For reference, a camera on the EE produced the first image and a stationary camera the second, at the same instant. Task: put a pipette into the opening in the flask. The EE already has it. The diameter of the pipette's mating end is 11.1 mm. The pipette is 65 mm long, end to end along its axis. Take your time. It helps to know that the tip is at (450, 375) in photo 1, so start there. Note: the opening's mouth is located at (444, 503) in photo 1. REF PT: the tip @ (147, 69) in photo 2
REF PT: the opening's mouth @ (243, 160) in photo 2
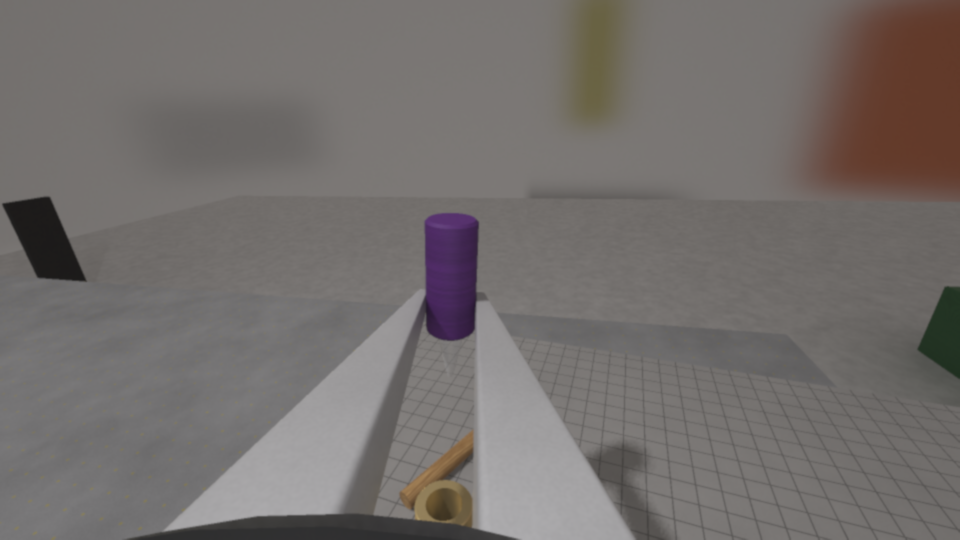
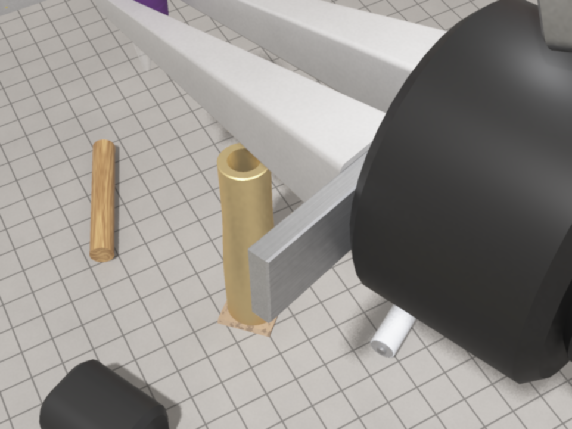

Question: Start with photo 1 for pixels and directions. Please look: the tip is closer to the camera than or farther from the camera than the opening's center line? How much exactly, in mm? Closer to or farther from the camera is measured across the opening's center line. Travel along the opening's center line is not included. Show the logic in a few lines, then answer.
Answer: Photo 1: tip at (450, 375), opening at (444, 503)
Photo 2: tip at (147, 69), opening at (243, 160)
Let g be the gap along the axis, d the offset away from photo 1's camera, and s the offset to the right in photo 1
s ≈ 1.8 mm
In photo 1 it looks 44.4 mm out along the axis: 0.63 g + 0.78 d - 0.01 s = 44.4
In photo 2 it looks -31.0 mm across the axis (right is positive): -0.74 d + 0.67 s = -31.0
Solving: g = 16.6 mm, d = 43.5 mm
Answer: farther, 43.5 mm
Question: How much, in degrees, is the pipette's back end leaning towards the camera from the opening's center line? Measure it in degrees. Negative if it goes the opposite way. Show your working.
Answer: Tip at (450, 375)
50 mm back along its center line: (451, 259)
If it were straight, that would be at (451, 257)
The difference has a component of 1.6 px closer to the camera
At about 0.88 px/mm, that's 1.6 / 0.88 = 1.8 mm
Its back end leans asin(1.8 / 50) = 2° that way, so its tip points farther from the camera
Answer: 2
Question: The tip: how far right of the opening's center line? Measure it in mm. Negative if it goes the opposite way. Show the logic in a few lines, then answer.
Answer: Tip at (450, 375), opening at (444, 503)
Gap along the axis ≈ 16.8 mm
Pushed straight in, it lands at (449, 409)
Its miss has a component of 4.9 px right
Scale that way ≈ 2.74 px/mm
Offset = 4.9 / 2.74 = 1.8 mm
Answer: 1.8
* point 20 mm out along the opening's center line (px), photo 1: (444, 453)
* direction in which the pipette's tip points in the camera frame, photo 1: [-0.03, 0.93, 0.37]
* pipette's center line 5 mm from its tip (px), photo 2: (145, 57)
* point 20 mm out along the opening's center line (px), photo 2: (240, 114)
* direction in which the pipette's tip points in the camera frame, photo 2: [-0.02, 0.66, 0.75]
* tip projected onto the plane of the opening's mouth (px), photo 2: (153, 106)
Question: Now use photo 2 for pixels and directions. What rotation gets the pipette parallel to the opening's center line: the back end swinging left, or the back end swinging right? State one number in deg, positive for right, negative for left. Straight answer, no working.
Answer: -1
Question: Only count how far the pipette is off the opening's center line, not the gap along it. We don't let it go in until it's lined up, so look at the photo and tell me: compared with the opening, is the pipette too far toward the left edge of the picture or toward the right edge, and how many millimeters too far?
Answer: Toward the left edge, 28.8 mm
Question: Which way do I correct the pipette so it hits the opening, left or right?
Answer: right
